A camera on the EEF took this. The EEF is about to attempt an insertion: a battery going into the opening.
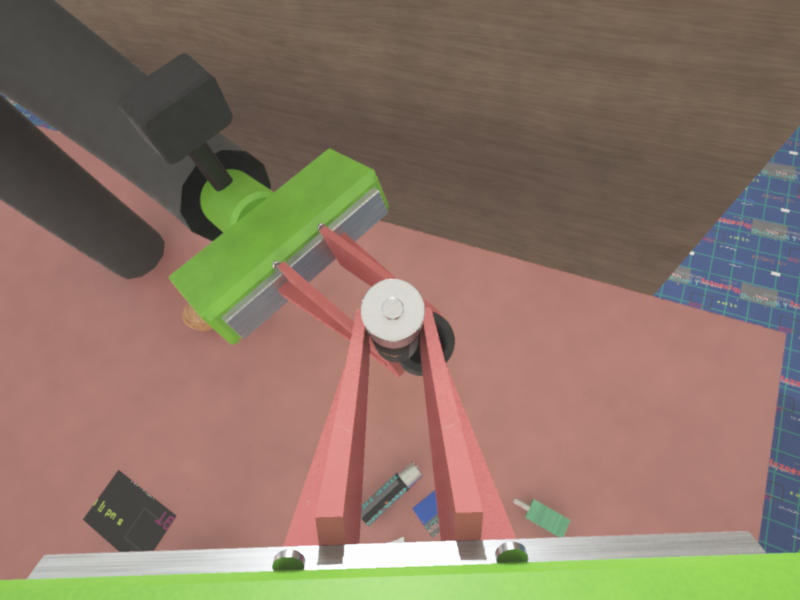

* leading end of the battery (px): [396, 340]
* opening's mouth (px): [423, 340]
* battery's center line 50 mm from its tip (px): [393, 319]
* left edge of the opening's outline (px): [401, 340]
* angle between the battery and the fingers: 38°
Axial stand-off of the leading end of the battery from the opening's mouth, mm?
Can't tell exactly when looking along the axis: roughly 0 to 9 mm. A look from the side would help.
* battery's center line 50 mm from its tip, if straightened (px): [393, 317]
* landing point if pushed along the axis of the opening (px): [396, 340]
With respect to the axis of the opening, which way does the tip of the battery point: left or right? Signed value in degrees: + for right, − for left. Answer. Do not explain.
0
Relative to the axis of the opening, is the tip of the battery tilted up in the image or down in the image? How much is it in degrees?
0°
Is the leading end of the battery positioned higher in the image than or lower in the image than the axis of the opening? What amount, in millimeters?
lower, 0.1 mm
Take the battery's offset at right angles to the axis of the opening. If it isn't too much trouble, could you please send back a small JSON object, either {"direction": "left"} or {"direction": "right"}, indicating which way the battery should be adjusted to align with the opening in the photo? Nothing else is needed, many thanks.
{"direction": "right"}
